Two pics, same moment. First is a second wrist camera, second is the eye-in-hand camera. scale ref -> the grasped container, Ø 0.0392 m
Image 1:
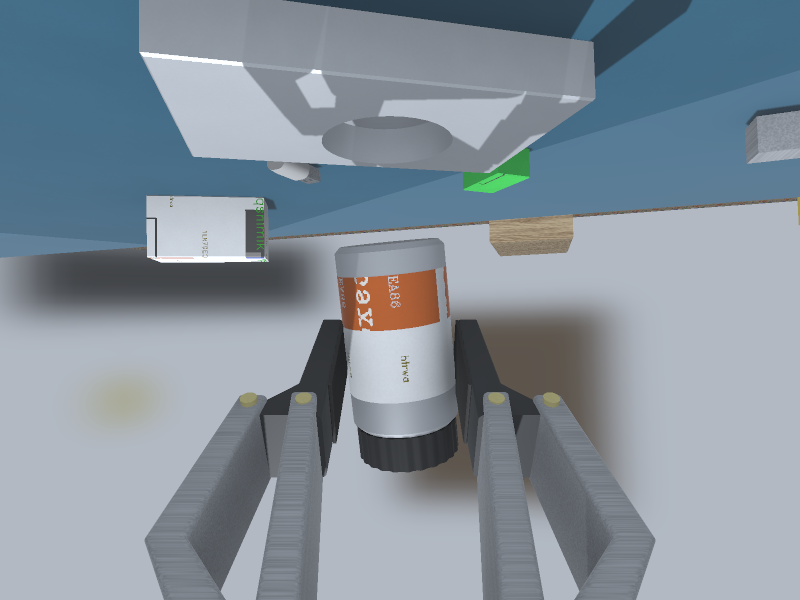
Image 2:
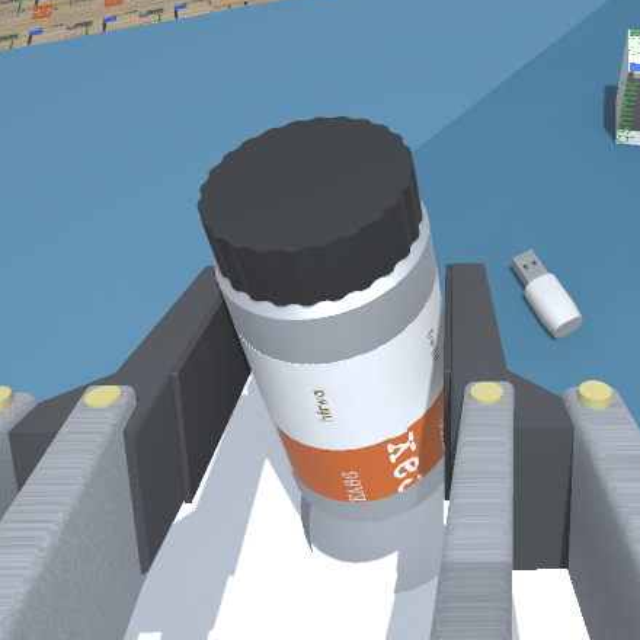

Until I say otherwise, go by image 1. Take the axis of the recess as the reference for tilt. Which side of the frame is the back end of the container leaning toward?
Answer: Right
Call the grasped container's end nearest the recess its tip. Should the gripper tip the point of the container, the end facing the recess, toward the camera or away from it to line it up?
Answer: Away from it
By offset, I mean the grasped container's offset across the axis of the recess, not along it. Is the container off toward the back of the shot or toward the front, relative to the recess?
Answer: Toward the front
